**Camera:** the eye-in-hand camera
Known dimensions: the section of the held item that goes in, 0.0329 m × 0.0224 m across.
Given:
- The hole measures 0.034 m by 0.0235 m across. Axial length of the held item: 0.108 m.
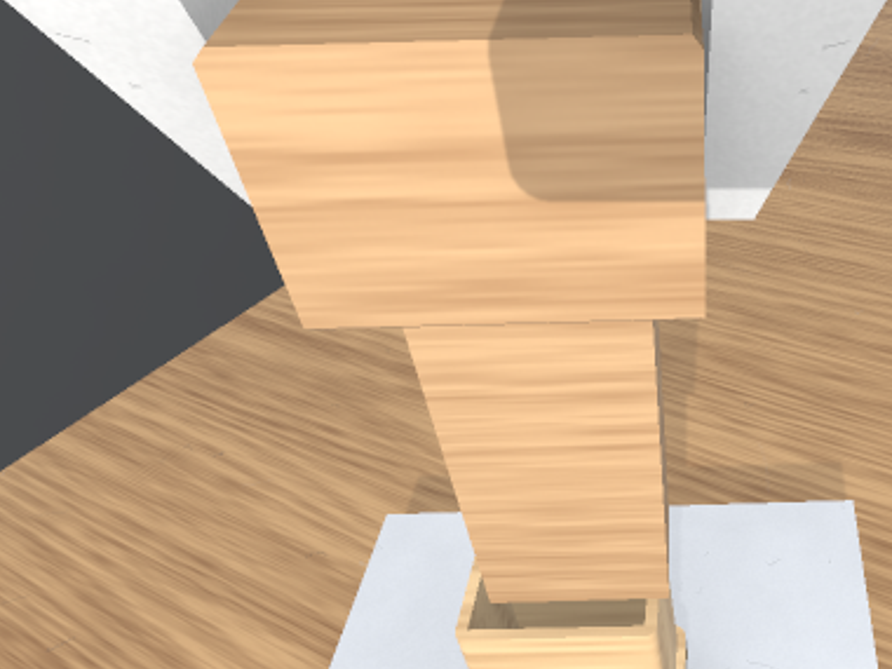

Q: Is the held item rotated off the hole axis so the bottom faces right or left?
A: Left

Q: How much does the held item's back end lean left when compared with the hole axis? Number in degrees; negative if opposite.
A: -2

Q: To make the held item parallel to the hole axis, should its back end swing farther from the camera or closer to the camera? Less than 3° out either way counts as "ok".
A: Farther

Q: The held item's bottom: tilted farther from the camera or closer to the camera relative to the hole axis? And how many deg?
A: 6° farther

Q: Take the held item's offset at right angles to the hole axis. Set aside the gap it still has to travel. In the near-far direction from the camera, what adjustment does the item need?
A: Move it farther from the camera.

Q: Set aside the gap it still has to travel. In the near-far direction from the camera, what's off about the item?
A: It's too near the camera.
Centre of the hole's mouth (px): [563, 579]
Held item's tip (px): [583, 550]
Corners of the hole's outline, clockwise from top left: [490, 537], [651, 532], [644, 625], [467, 629]
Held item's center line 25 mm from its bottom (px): [568, 465]
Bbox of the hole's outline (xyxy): [467, 532, 651, 629]
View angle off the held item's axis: 37°
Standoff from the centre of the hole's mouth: 9 mm
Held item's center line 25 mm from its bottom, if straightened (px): [562, 455]
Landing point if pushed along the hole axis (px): [589, 579]
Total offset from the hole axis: 5 mm
